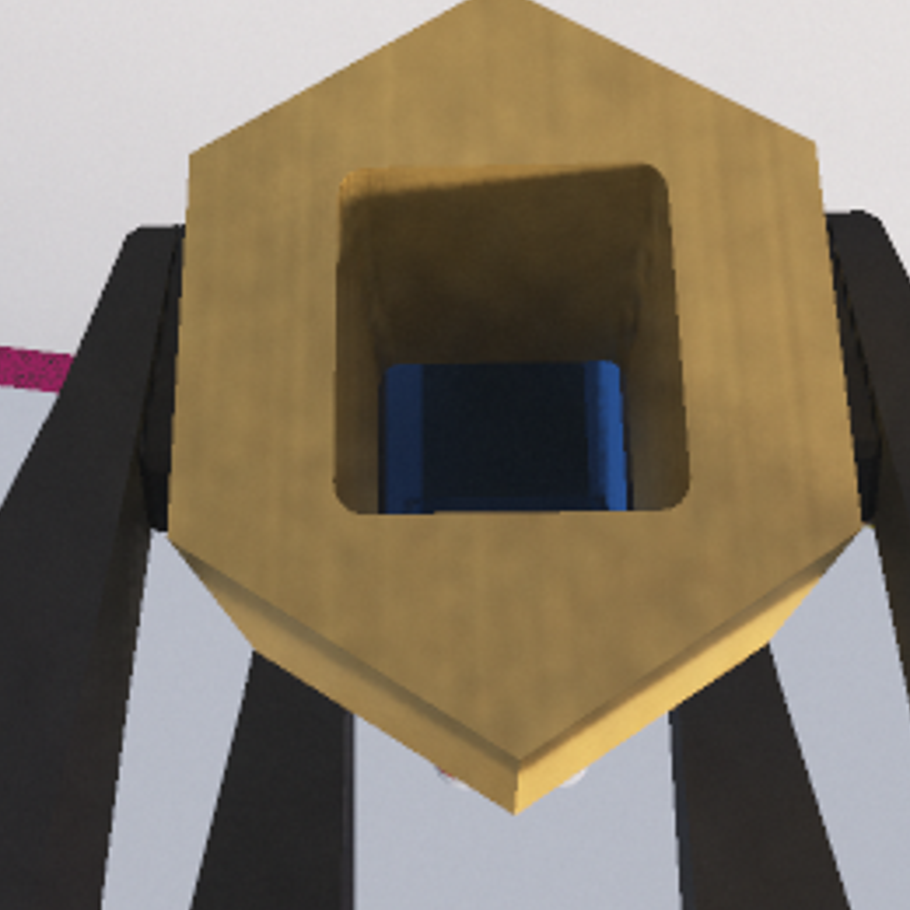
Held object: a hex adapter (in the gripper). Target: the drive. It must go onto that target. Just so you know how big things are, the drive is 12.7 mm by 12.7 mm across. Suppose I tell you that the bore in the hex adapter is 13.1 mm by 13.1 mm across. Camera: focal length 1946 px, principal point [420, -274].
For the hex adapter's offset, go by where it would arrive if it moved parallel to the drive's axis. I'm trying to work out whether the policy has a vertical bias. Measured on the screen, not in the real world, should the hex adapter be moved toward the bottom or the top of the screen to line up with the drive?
Top
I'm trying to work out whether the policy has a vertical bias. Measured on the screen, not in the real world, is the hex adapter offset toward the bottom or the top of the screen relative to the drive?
Bottom
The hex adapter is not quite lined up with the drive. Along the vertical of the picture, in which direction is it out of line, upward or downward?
Downward
